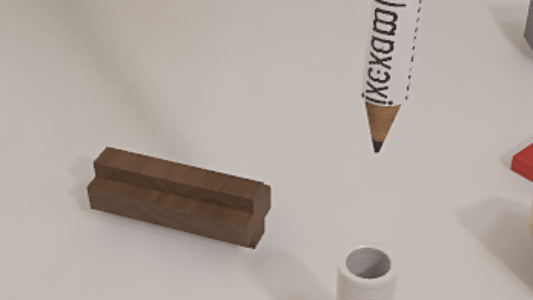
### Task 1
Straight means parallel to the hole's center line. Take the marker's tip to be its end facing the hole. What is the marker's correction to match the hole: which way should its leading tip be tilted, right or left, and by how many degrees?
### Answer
Right, 3 degrees

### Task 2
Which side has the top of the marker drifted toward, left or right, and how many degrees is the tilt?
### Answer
Right, 3°

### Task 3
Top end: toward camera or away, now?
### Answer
away

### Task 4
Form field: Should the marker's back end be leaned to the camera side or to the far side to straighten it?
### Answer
The back end should be leaned 7° to the camera side.
